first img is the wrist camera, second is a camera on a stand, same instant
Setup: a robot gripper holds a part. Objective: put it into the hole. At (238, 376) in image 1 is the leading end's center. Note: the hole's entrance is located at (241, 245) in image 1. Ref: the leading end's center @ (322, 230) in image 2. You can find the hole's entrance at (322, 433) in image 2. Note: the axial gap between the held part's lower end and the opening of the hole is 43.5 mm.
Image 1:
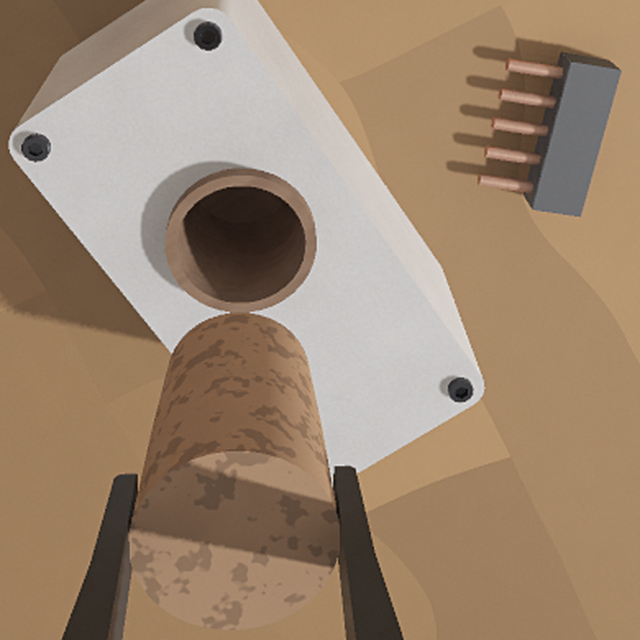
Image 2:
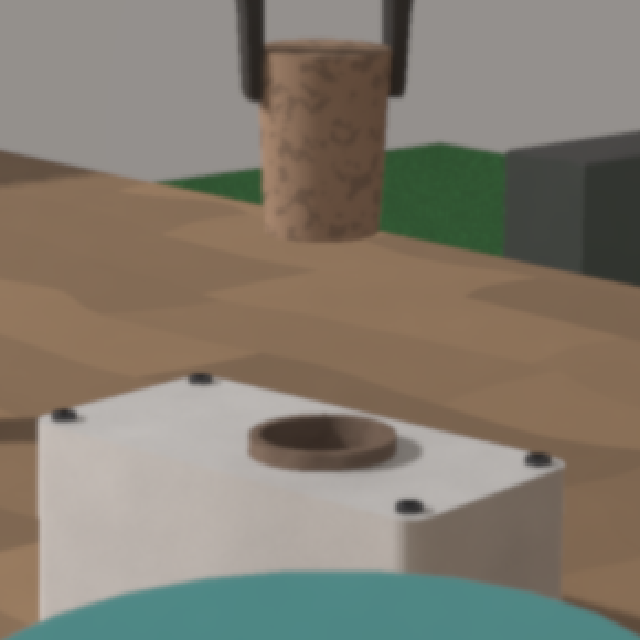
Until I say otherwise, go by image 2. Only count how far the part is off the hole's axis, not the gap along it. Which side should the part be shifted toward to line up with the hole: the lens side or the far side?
the lens side
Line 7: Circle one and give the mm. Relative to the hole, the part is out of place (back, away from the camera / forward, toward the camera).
Back, away from the camera, 1.9 mm
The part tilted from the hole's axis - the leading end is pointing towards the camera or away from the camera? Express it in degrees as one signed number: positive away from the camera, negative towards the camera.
1.4
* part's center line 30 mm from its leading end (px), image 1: (236, 497)
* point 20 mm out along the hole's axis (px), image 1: (240, 294)
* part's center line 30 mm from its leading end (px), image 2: (324, 89)
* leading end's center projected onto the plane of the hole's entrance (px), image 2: (320, 430)
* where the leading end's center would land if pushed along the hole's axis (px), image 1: (241, 254)
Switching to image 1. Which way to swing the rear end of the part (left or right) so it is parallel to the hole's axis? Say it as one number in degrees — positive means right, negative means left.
0.0
